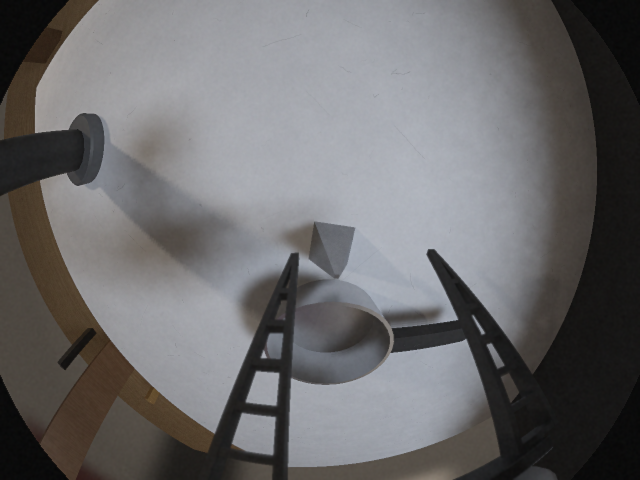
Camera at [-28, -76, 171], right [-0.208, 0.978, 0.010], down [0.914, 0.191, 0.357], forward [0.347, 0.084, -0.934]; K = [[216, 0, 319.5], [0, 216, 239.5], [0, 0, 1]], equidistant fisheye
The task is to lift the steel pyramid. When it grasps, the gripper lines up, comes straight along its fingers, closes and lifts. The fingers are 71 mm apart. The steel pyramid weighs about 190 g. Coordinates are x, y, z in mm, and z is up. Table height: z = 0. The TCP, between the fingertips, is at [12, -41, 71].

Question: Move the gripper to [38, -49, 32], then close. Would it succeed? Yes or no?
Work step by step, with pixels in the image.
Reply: Open fingertips: [285, 262] and [382, 260]
Their height above the table: 32 mm
Way in: clear.
The fingers overlap it by 16 mm from their tips.
Width at the pads: 16 mm
Once gripped, the pads press on it about 20° from head-on.
Weight: about 190 g
Center of mass: [332, 250]
The pads can hold that.
Answer: Yes

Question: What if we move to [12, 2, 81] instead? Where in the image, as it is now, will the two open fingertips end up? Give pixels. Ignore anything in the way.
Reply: [382, 279] and [485, 269]

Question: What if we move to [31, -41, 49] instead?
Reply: [296, 266] and [402, 263]

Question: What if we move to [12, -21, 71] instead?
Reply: [336, 262] and [452, 257]

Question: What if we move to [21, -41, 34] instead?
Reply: [301, 244] and [400, 242]

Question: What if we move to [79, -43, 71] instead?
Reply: [281, 341] and [384, 337]

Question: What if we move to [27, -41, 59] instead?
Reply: [296, 270] and [411, 266]

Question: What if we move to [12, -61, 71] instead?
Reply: [260, 248] and [396, 245]
